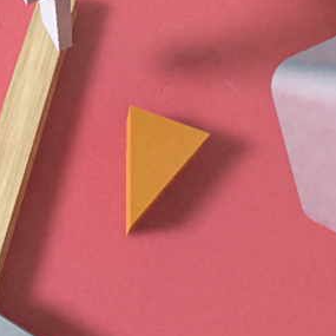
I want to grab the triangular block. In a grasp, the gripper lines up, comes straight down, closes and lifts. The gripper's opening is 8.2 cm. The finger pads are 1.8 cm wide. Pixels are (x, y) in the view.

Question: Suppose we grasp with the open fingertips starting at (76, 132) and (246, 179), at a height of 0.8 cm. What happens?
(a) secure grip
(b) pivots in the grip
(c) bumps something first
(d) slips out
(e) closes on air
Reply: a
